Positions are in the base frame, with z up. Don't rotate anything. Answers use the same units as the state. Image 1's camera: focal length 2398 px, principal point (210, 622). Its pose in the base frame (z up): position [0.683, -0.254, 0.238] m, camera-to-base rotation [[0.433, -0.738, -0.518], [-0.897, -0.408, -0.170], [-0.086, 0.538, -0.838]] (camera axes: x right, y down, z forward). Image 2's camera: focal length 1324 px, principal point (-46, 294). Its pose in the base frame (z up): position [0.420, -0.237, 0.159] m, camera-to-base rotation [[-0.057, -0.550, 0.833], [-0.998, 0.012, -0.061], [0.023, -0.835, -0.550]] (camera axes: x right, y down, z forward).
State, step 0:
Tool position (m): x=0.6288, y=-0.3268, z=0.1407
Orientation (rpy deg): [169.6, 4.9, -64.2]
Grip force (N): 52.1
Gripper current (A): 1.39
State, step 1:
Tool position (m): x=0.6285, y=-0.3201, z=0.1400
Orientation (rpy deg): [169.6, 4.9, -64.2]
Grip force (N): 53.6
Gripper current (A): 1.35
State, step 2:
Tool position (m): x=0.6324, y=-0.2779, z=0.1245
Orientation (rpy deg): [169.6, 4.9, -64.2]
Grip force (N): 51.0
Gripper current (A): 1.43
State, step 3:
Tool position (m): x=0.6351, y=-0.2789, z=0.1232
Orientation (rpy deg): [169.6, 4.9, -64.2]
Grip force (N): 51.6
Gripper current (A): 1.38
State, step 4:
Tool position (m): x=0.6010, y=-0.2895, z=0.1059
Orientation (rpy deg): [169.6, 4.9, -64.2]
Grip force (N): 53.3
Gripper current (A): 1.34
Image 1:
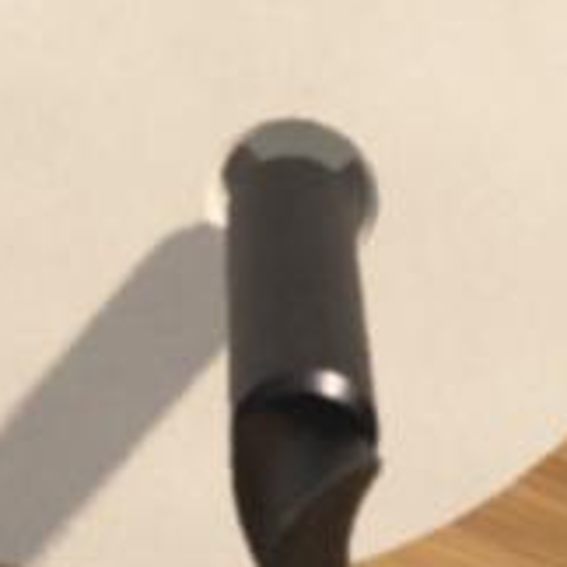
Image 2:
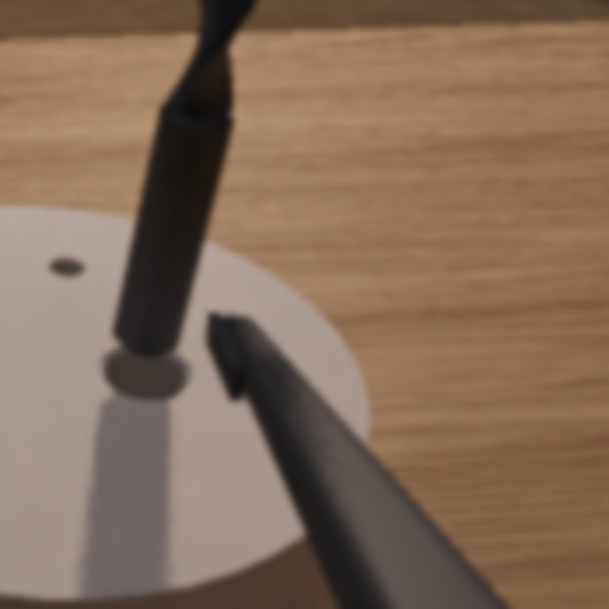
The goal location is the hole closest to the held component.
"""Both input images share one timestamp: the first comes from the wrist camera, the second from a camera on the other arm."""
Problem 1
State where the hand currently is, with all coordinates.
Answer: x=0.6010, y=-0.2895, z=0.1059

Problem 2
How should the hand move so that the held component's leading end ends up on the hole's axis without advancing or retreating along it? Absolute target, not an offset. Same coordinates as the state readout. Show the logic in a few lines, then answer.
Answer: Now at x=0.6010, y=-0.2895, z=0.1059
Move by x=-0.0012, y=-0.0006, z=0.0000
x: 0.6010 - 0.0012 = 0.5998
y: -0.2895 - 0.0006 = -0.2901
z: 0.1059 + 0.0000 = 0.1059
=> x=0.5998, y=-0.2901, z=0.1059

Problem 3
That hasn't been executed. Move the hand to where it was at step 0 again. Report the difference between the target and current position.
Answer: x=0.0278, y=-0.0373, z=0.0348
